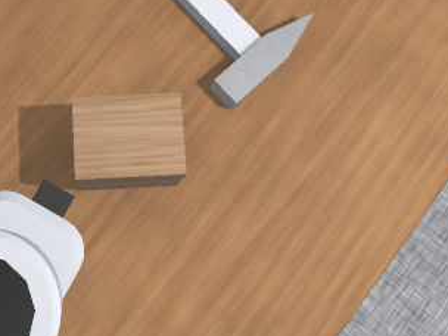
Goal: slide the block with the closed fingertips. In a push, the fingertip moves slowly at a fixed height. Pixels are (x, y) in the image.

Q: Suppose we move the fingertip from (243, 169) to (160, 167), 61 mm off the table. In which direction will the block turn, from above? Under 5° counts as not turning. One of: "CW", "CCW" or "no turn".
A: CW

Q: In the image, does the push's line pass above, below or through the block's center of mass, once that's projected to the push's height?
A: Below it

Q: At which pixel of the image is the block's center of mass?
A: (127, 144)

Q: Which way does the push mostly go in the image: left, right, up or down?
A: left
